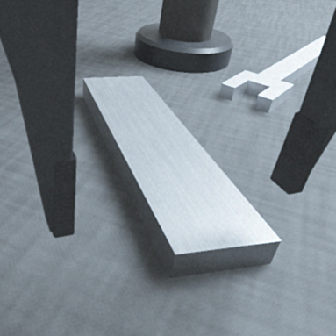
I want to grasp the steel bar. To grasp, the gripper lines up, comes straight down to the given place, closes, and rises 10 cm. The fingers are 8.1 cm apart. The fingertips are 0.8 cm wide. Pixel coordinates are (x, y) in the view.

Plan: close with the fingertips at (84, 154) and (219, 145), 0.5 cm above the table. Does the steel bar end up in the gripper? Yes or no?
Yes
